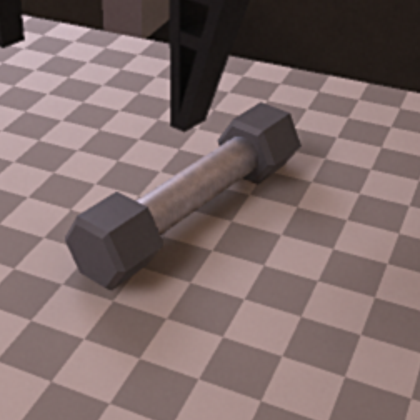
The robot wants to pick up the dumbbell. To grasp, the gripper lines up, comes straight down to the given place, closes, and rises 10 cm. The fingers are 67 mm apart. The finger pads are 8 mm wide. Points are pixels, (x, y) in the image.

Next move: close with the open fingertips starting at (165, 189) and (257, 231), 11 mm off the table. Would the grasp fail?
No.
